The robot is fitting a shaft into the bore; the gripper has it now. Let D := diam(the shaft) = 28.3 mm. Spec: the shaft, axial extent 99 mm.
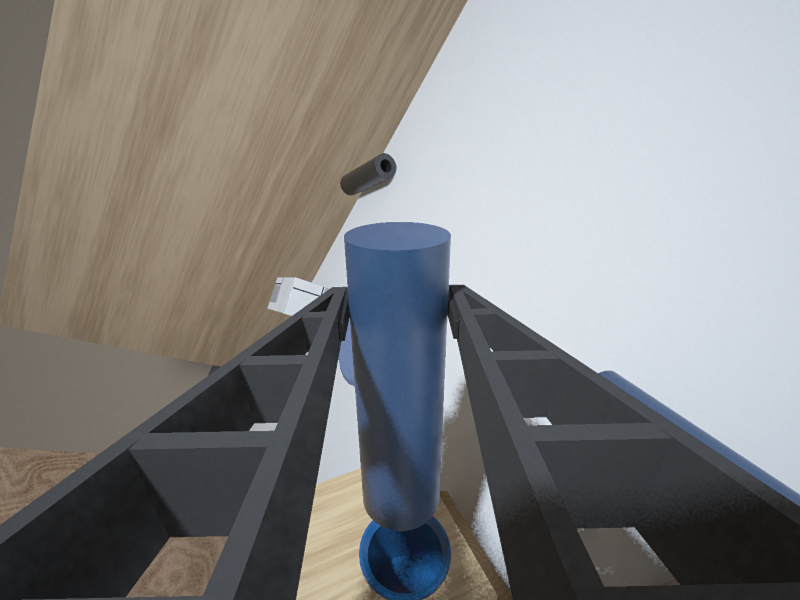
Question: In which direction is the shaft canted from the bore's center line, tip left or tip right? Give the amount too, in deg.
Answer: 0 degrees

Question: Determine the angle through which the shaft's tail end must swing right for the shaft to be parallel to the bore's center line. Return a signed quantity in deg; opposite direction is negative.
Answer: 0

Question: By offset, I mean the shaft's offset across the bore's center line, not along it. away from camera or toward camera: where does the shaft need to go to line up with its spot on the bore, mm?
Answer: toward camera, 4.6 mm

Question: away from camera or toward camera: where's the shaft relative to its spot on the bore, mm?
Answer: away from camera, 4.6 mm

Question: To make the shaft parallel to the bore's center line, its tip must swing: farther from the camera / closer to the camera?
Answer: farther

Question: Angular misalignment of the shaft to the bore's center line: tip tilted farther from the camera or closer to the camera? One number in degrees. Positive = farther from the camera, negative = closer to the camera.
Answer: -2
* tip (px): [401, 494]
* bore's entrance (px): [404, 548]
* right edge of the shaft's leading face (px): [439, 493]
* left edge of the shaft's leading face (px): [363, 495]
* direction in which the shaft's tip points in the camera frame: [0.01, 0.91, 0.42]
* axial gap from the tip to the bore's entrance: 25.8 mm
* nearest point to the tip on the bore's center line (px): [404, 505]
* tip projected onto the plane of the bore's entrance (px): [401, 537]
